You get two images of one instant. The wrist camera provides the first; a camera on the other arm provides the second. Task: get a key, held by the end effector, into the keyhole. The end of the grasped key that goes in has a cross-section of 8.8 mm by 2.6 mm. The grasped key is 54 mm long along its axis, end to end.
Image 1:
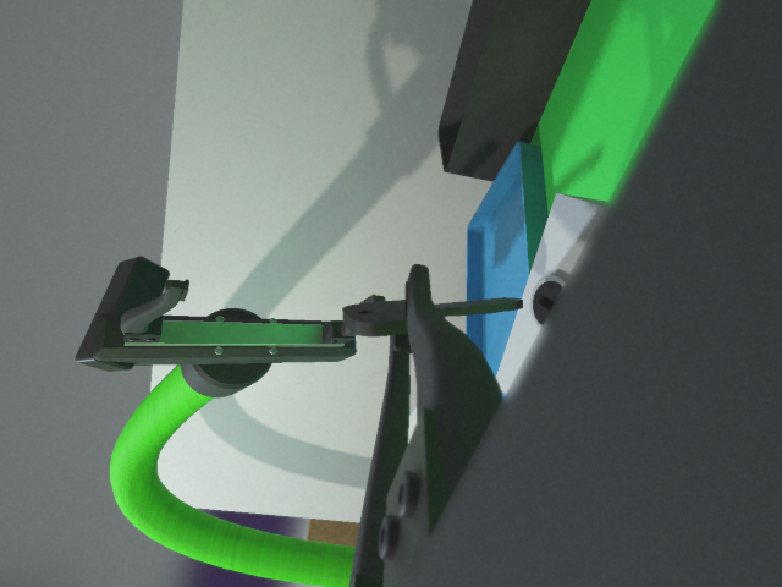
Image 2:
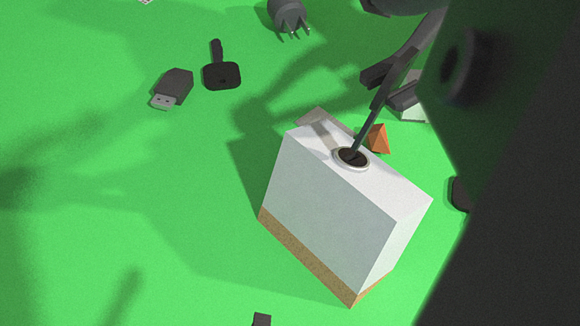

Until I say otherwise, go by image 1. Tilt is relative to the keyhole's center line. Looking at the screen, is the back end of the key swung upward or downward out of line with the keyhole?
downward

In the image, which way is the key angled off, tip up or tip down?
Tip up

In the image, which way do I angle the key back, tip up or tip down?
Tip down

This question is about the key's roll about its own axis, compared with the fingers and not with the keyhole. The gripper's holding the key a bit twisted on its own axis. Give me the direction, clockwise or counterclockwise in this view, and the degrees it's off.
Counterclockwise, 25°

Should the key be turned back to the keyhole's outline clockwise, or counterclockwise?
clockwise

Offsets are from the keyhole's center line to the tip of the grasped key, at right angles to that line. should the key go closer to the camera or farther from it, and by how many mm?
closer to the camera, 4.9 mm

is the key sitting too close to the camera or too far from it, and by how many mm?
too far from the camera, 4.9 mm

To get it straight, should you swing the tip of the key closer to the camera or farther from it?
farther

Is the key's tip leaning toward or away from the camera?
It's leaning toward the camera.
